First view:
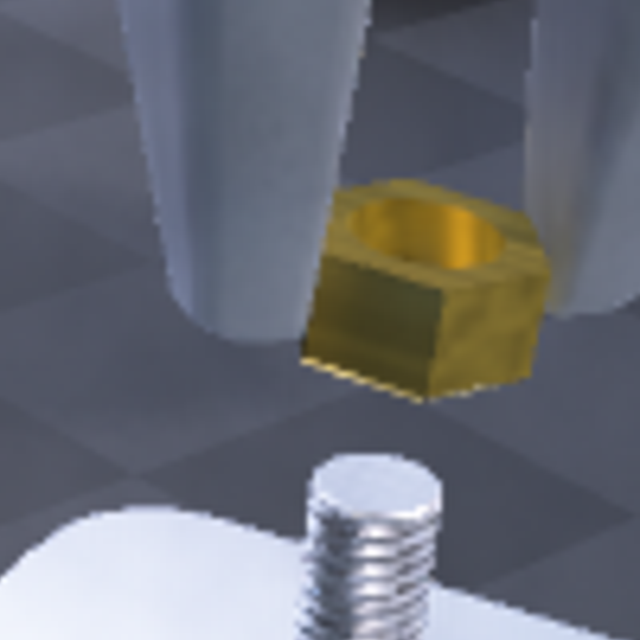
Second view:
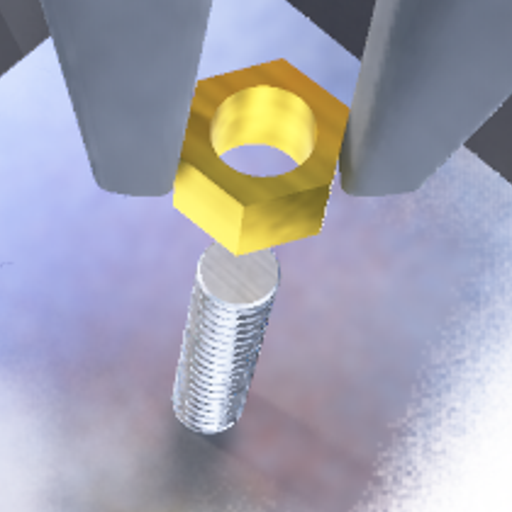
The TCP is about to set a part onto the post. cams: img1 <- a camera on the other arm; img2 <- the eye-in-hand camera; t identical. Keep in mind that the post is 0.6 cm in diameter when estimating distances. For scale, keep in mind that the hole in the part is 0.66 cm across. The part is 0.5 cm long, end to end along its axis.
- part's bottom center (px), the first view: (406, 344)
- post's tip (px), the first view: (377, 483)
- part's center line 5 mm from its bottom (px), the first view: (426, 234)
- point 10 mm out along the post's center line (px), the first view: (403, 272)
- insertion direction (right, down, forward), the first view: [-0.08, 0.81, 0.59]
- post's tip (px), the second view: (239, 270)
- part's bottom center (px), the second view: (254, 186)
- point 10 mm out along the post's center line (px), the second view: (262, 174)
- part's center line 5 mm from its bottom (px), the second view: (263, 132)
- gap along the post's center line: 7.3 mm
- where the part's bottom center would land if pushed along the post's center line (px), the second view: (238, 255)
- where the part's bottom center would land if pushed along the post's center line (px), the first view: (387, 495)

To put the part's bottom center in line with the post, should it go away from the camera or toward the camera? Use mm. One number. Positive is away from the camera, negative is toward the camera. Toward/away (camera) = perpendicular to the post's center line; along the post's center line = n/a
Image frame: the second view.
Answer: -1.1

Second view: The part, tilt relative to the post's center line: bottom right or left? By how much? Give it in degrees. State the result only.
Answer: 3° right

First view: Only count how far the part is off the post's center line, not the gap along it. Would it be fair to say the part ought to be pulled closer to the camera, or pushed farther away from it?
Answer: pushed

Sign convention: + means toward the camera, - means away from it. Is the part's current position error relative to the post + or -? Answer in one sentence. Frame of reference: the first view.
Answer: The error is +.
